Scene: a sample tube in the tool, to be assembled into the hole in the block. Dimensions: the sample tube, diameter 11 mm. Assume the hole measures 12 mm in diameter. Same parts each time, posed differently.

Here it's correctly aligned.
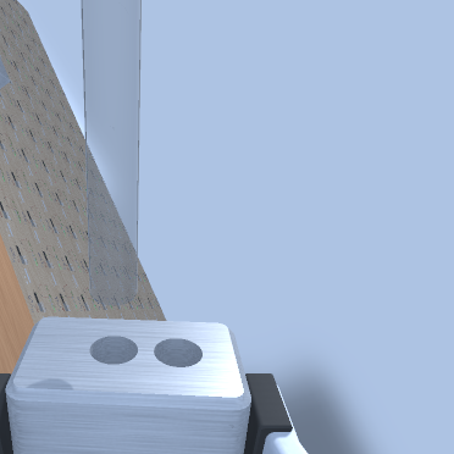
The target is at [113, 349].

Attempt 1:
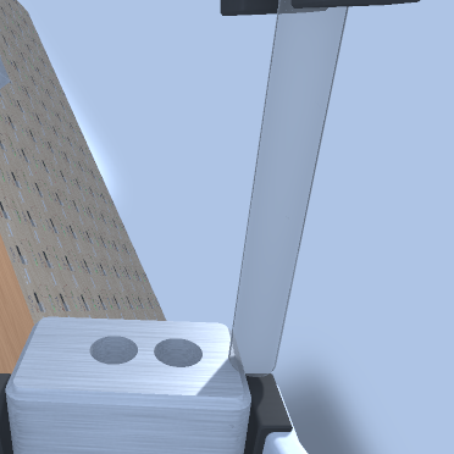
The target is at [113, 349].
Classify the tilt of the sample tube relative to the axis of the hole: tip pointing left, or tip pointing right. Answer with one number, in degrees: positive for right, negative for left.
-1

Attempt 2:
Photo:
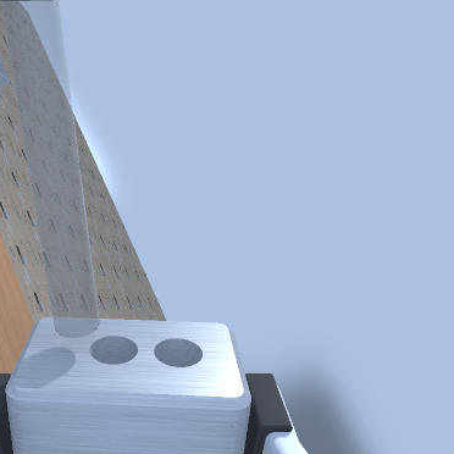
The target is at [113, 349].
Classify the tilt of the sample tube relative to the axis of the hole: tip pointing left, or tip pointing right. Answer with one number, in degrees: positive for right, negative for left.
5

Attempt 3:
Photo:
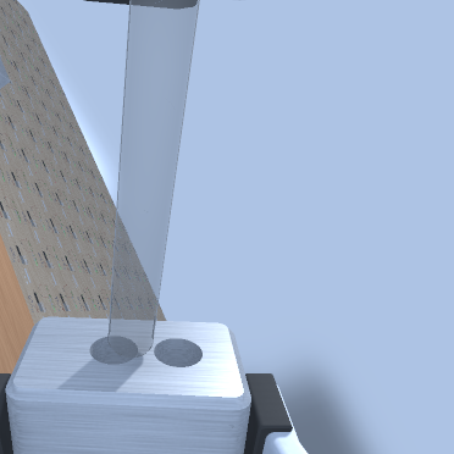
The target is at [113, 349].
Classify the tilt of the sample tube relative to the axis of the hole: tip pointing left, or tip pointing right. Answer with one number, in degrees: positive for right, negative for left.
-4

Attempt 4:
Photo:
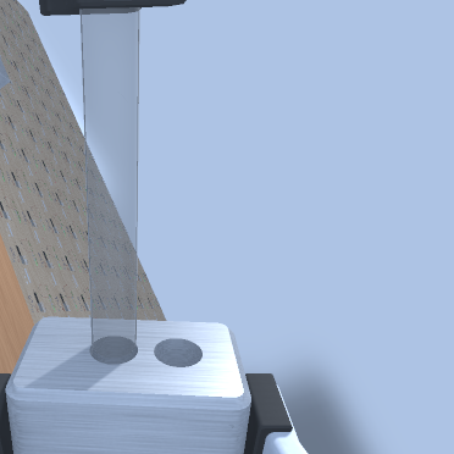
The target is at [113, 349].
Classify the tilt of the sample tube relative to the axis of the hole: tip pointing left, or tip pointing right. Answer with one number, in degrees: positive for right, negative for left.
0

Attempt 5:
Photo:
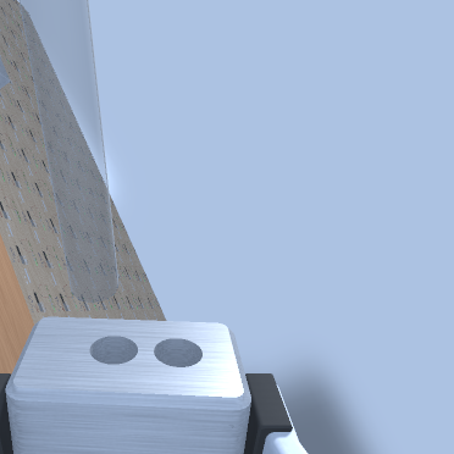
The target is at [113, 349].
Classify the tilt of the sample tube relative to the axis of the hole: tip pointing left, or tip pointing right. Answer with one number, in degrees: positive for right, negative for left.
5

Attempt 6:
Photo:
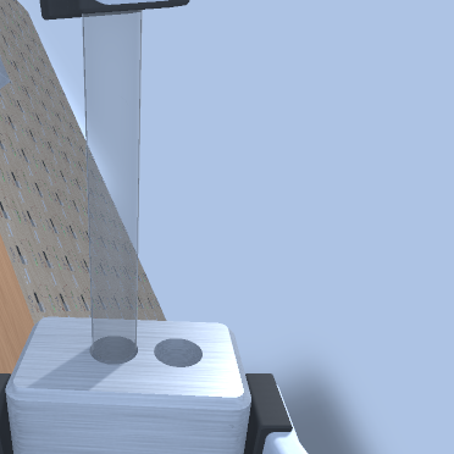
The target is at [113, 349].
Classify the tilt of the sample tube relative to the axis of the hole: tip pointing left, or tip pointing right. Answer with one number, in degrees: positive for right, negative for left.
0

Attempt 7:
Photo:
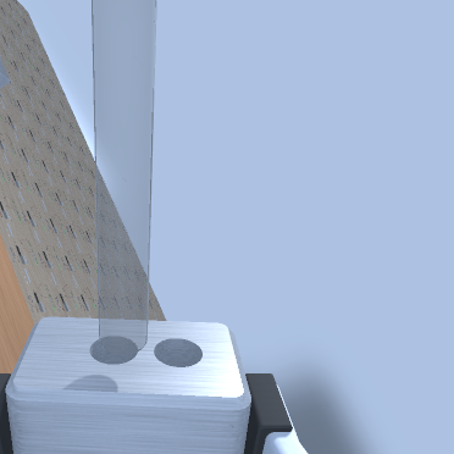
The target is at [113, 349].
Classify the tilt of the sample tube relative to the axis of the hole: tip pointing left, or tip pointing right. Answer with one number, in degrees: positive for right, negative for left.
0
